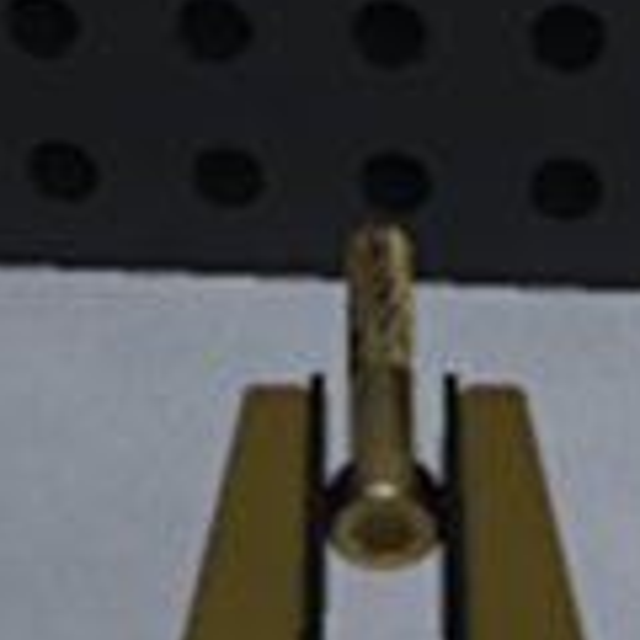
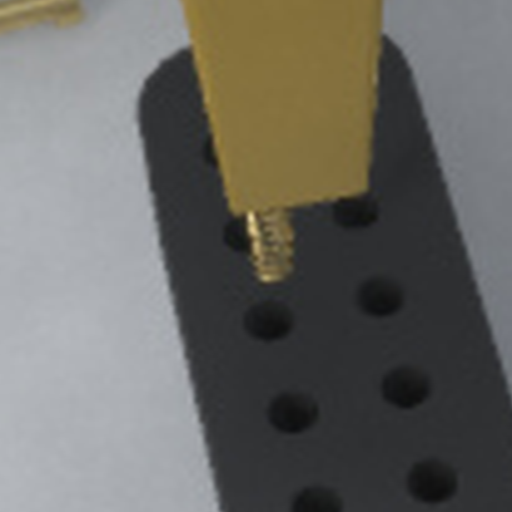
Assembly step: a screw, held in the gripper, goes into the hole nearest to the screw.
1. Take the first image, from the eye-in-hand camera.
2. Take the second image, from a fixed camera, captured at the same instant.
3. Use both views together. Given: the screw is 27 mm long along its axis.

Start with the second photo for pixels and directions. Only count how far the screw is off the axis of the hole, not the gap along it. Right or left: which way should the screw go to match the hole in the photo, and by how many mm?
Left, 1.1 mm
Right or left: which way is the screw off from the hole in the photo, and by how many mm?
Right, 1.1 mm
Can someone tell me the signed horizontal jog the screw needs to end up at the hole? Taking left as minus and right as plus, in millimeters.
-1.1 mm
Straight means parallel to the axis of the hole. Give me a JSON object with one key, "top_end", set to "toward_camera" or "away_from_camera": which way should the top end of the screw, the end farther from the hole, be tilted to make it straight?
{"top_end": "away_from_camera"}
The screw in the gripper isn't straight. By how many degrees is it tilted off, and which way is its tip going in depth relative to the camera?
7°, tip away from the camera
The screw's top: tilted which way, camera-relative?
Toward the camera.
